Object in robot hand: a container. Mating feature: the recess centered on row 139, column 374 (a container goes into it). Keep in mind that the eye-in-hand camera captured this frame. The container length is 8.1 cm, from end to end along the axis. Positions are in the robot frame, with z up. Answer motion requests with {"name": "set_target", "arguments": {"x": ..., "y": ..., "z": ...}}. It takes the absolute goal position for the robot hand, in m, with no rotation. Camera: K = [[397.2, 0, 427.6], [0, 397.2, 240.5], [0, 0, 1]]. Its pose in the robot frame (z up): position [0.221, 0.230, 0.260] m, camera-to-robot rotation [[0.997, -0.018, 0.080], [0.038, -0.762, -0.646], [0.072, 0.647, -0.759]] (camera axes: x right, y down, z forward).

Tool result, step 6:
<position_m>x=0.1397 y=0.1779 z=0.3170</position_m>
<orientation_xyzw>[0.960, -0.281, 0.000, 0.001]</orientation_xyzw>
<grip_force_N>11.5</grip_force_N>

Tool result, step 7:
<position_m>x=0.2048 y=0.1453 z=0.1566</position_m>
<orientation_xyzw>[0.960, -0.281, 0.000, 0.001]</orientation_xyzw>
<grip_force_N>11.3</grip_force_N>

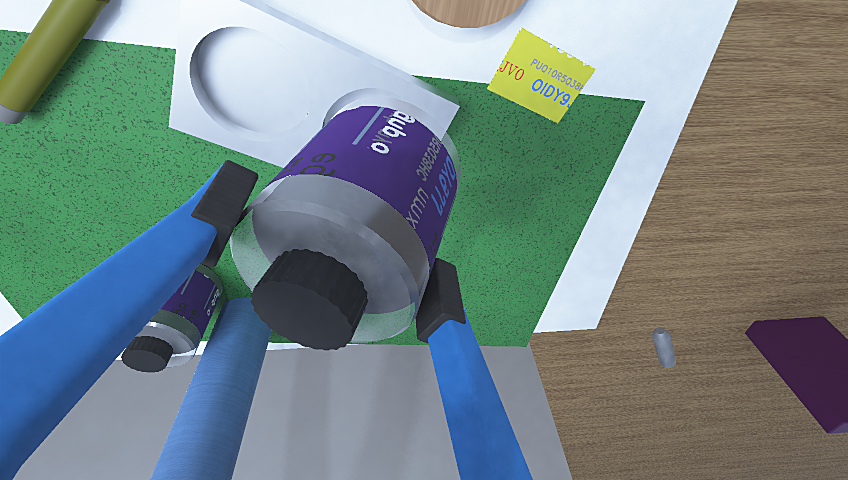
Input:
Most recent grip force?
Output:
11.3 N
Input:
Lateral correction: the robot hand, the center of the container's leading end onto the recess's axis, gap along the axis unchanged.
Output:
{"name": "set_target", "arguments": {"x": 0.1925, "y": 0.1092, "z": 0.1566}}
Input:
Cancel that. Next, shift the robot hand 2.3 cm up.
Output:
{"name": "set_target", "arguments": {"x": 0.2048, "y": 0.1453, "z": 0.1796}}
